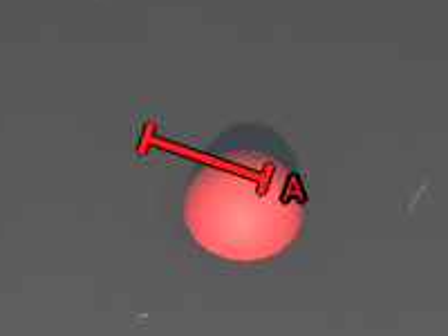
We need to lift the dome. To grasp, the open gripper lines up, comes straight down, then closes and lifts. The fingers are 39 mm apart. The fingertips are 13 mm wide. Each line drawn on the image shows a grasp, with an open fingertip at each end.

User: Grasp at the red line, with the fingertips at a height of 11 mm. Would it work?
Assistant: No
